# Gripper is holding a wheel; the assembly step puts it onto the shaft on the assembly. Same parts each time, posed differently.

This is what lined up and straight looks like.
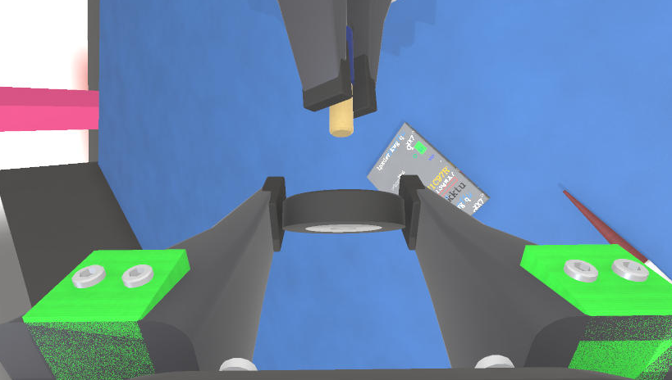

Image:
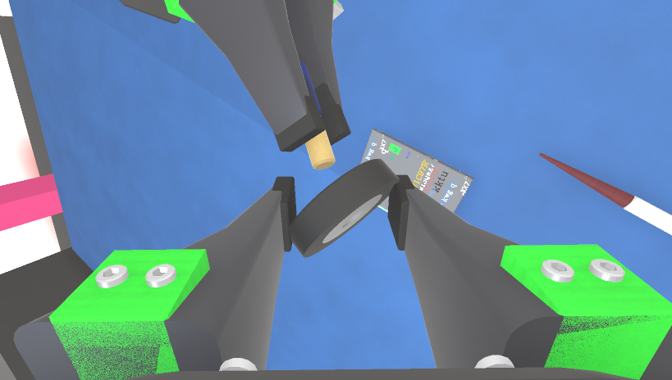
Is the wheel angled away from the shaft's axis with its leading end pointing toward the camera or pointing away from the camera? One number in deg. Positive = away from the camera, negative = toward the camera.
1

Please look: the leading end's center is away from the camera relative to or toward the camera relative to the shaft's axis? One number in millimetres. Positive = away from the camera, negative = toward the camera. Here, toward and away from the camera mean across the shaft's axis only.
-2
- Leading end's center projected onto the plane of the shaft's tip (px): (324, 164)

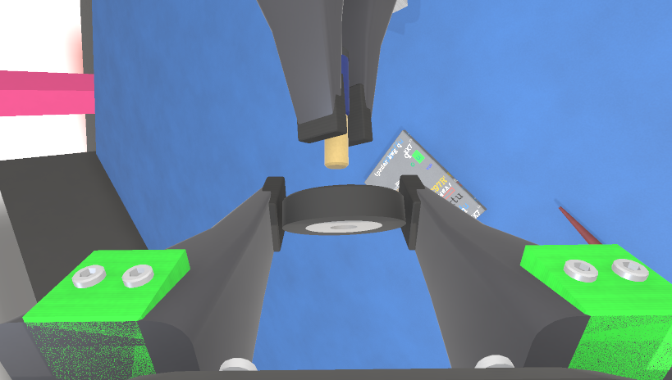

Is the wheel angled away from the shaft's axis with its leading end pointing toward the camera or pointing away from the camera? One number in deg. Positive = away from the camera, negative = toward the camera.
6

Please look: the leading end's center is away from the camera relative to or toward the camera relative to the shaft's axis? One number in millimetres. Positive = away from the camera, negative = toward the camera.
-3
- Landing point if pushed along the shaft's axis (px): (342, 165)

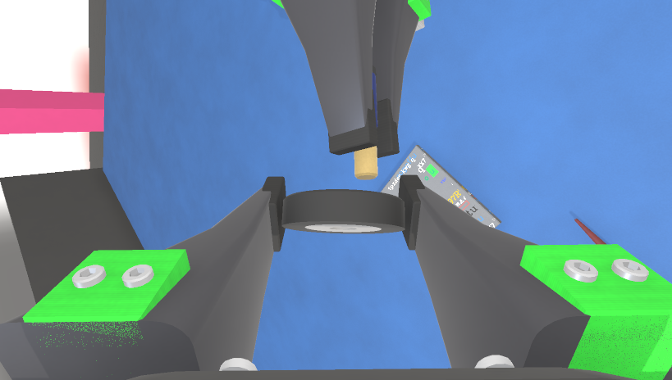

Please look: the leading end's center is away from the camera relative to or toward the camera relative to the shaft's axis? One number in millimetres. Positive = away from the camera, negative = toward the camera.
-9
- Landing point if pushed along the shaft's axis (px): (342, 172)

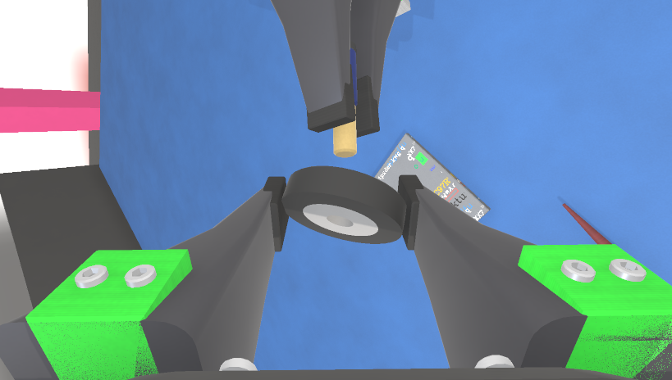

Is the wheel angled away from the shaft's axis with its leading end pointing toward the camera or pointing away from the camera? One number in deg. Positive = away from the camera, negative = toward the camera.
13

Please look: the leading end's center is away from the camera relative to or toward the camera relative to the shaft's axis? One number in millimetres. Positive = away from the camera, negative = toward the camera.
-5
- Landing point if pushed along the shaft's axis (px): (345, 150)

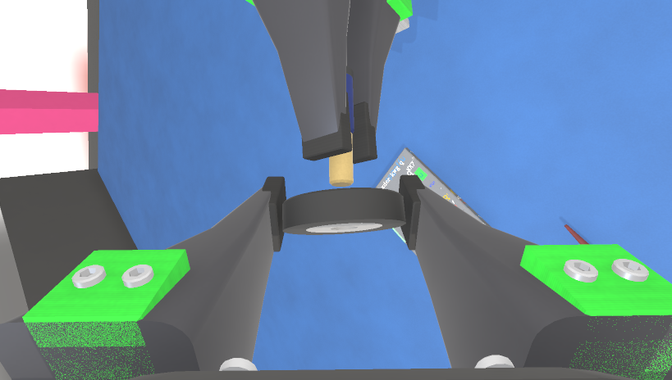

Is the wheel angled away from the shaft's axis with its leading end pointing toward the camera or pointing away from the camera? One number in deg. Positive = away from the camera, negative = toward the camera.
1

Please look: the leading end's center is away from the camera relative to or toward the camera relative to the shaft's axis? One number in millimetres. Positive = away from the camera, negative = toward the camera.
-3
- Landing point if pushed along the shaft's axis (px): (341, 182)
